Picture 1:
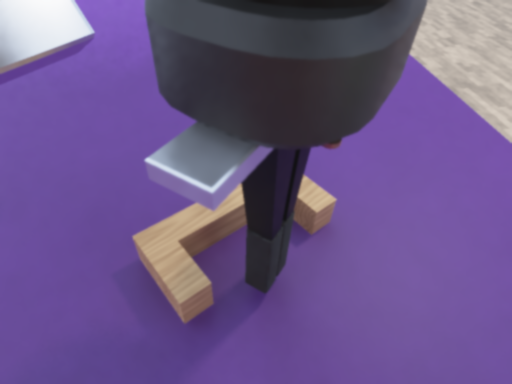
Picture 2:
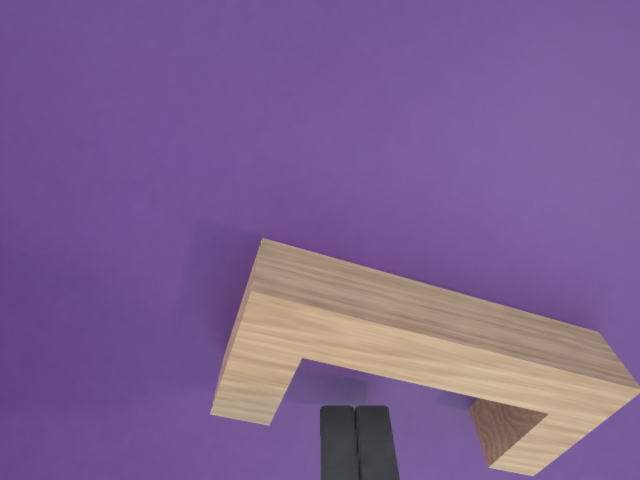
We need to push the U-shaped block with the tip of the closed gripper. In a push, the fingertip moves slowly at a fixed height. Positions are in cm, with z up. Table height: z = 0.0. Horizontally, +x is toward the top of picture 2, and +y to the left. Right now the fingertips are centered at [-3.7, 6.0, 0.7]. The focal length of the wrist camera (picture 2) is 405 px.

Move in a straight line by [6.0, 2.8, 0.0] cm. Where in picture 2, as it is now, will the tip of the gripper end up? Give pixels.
[231, 248]

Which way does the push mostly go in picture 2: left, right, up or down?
up

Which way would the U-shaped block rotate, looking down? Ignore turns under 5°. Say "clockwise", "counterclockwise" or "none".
clockwise

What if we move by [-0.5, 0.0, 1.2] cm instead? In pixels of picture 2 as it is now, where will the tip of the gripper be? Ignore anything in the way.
[355, 466]

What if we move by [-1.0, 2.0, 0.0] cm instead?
[285, 436]
